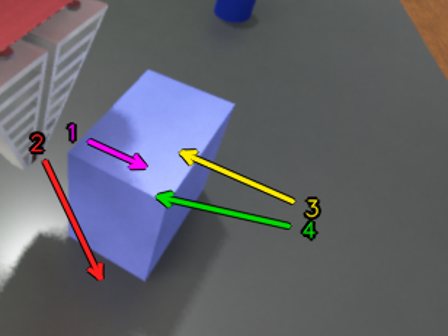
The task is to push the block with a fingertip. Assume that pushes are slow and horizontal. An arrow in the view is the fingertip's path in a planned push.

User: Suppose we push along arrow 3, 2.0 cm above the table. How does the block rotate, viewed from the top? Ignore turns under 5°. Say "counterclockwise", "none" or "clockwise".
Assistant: counterclockwise
